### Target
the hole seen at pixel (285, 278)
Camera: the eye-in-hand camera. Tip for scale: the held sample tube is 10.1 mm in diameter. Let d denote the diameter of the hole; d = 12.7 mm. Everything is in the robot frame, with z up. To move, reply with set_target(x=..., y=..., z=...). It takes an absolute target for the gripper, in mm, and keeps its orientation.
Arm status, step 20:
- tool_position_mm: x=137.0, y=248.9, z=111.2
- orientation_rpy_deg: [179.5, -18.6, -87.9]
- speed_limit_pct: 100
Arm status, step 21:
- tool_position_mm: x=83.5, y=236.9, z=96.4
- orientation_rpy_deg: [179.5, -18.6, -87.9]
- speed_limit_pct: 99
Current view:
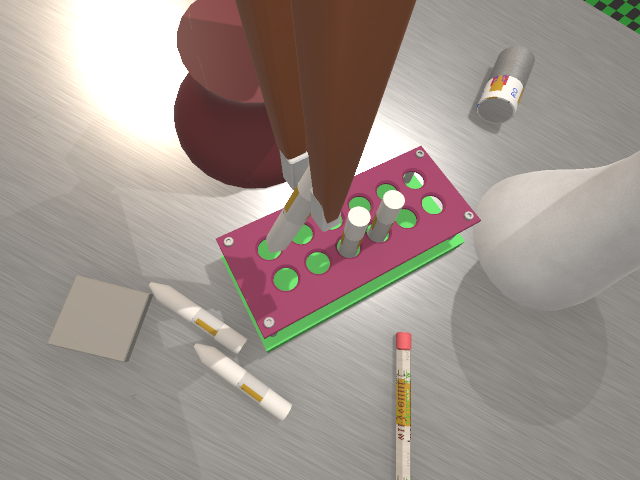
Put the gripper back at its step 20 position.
set_target(x=137.0, y=248.9, z=111.2)
